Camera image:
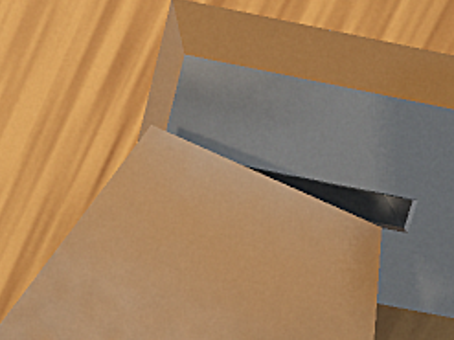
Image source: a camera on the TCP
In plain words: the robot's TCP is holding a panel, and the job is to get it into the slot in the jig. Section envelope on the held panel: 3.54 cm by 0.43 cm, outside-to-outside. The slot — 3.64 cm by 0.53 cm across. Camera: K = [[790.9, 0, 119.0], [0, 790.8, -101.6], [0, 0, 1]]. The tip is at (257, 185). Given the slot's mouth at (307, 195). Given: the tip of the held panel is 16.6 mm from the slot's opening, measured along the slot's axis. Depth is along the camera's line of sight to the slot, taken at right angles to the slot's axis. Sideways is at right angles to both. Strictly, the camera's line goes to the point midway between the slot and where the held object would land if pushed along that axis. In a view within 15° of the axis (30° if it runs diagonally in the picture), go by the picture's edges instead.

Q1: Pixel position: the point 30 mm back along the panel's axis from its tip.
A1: (208, 312)
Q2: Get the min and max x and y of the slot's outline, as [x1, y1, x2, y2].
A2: [199, 161, 414, 229]
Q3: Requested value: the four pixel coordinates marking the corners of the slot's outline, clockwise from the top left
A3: (207, 161), (414, 202), (405, 229), (199, 189)
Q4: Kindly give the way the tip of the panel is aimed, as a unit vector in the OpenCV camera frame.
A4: [0.34, -0.14, 0.93]
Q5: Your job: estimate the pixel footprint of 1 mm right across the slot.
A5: 5.9
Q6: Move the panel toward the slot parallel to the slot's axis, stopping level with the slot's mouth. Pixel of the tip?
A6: (240, 132)
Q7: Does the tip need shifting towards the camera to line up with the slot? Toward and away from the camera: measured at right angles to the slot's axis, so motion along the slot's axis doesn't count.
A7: no
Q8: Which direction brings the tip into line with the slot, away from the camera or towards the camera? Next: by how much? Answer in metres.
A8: away, 0.0152 m
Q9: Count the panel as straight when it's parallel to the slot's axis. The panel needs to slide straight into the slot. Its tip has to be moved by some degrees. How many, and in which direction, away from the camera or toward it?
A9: 9 degrees, toward the camera.
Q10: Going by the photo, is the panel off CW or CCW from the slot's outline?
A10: It's off 4° CW.
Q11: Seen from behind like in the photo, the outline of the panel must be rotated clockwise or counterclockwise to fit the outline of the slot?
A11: counterclockwise
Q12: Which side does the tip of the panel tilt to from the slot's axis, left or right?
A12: right
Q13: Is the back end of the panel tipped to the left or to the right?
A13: left
